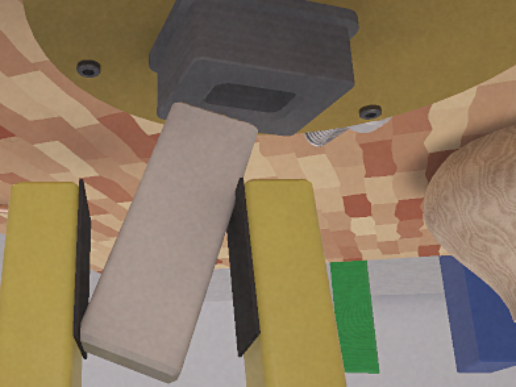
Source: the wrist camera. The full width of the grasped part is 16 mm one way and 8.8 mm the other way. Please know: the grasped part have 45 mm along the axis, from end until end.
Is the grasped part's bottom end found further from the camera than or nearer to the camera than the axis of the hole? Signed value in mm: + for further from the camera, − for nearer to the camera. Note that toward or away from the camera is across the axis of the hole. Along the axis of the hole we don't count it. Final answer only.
-11.6
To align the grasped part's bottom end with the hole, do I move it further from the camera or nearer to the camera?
further
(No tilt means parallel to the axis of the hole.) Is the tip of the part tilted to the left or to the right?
The tip is tilted to the right.
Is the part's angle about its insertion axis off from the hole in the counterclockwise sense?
Yes.
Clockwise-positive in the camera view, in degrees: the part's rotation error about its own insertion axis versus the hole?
-15°
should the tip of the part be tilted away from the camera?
no
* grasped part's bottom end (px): [213, 123]
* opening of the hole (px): [250, 102]
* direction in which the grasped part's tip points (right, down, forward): [0.35, -0.82, 0.46]
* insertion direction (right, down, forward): [0.03, -0.94, 0.34]
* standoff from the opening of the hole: 9.9 mm
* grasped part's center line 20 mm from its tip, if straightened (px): [216, 229]
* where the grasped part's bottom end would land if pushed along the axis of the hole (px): [212, 76]
